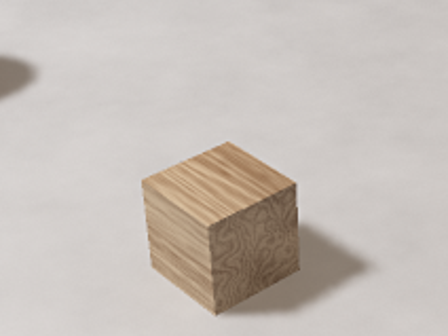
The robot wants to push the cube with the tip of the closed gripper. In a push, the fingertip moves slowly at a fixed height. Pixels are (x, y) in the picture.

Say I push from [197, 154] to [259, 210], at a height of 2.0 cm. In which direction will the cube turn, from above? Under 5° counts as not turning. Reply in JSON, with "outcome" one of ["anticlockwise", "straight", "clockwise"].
{"outcome": "clockwise"}
